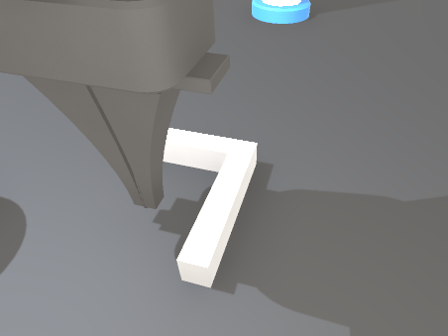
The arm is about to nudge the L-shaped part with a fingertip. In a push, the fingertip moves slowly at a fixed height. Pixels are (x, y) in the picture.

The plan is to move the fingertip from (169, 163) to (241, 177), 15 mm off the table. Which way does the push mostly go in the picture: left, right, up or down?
right

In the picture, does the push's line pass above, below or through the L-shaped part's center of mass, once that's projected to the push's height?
Through it

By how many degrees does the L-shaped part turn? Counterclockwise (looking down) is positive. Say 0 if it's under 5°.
0
